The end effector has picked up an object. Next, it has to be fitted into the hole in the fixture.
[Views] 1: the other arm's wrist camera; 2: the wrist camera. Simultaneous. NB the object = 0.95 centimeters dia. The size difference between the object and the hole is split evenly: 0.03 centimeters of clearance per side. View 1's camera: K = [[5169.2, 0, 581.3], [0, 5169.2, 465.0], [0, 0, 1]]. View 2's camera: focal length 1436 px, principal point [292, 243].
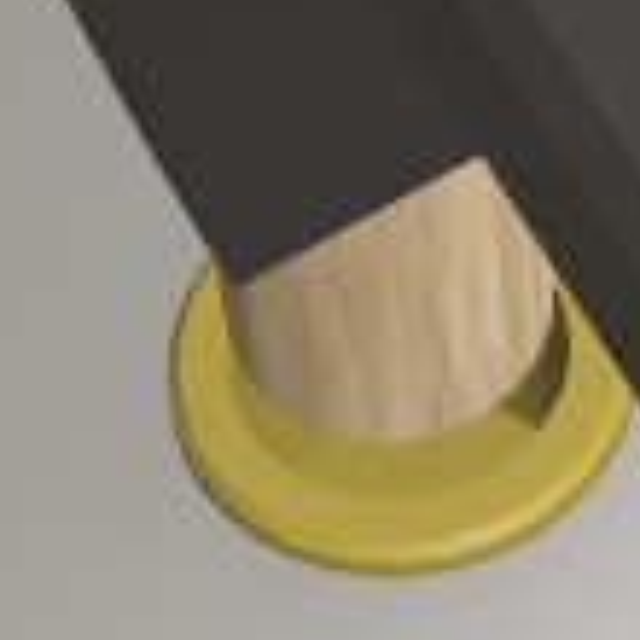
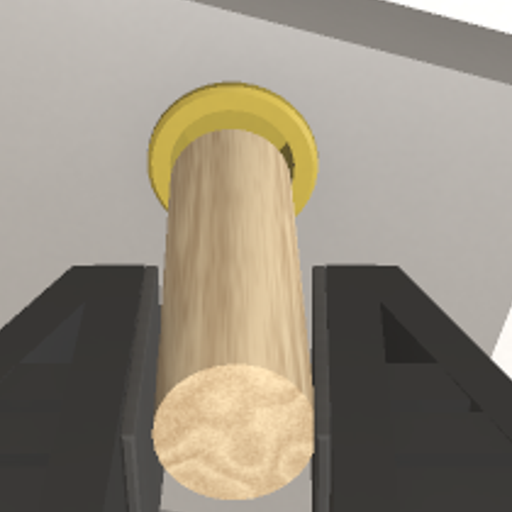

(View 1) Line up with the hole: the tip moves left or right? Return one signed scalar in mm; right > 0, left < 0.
0
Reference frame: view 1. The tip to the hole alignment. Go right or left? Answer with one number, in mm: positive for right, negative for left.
0
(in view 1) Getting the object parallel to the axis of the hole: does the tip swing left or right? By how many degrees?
Right, 1°
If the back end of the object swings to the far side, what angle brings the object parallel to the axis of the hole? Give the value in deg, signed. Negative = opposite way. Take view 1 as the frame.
+3
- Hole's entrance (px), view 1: [399, 351]
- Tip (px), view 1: [388, 296]
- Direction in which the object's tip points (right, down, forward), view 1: [0.03, 0.47, 0.88]
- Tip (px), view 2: [230, 184]
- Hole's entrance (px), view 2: [232, 167]
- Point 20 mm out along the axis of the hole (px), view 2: [219, 291]
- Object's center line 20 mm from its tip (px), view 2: [233, 313]
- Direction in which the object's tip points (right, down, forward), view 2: [-0.05, -0.46, 0.88]
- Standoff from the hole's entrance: 3 mm
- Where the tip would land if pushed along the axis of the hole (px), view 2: [232, 168]
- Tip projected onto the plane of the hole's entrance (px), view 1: [398, 352]
